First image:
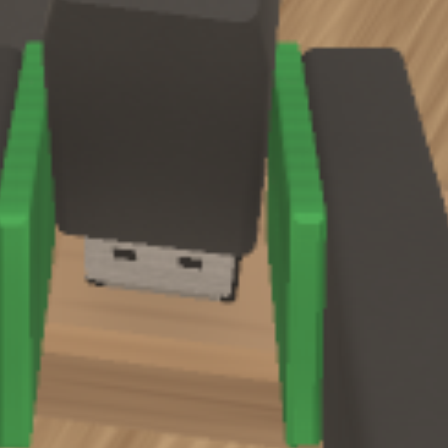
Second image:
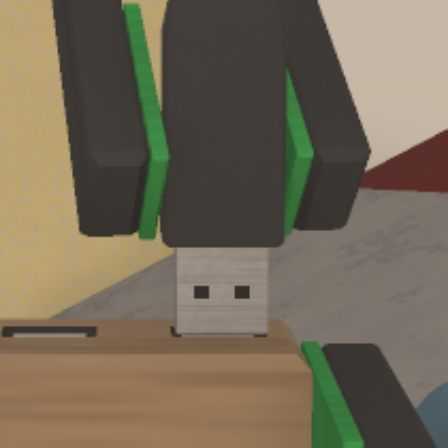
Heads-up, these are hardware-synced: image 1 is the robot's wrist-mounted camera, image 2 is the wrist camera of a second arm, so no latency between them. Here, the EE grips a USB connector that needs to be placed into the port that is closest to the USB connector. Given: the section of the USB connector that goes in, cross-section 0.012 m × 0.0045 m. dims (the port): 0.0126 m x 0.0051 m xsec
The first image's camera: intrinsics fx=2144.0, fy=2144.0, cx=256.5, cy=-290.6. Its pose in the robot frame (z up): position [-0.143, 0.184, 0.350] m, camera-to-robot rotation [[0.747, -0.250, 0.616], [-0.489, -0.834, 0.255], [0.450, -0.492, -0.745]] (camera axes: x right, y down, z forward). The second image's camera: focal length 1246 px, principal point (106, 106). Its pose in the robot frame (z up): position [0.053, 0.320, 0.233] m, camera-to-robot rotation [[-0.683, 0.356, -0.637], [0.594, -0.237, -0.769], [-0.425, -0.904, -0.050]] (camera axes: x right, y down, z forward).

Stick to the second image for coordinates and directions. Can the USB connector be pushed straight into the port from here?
Yes. It's lined up and straight, so guide it straight in.

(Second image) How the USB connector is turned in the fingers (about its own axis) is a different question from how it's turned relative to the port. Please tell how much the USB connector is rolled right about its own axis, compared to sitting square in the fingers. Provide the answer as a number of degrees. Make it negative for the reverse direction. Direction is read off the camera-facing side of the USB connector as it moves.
-8
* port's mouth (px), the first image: (164, 265)
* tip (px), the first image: (161, 263)
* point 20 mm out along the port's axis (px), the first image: (165, 149)
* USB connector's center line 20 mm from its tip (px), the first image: (162, 147)
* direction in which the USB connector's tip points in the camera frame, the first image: [-0.04, 0.64, 0.77]
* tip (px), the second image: (220, 330)
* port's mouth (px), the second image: (218, 331)
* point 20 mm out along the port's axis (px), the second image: (219, 181)
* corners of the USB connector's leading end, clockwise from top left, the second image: (173, 325), (263, 325), (267, 335), (175, 335)
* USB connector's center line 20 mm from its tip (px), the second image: (221, 180)
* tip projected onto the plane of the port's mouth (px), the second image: (220, 331)
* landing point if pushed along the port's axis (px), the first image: (161, 264)
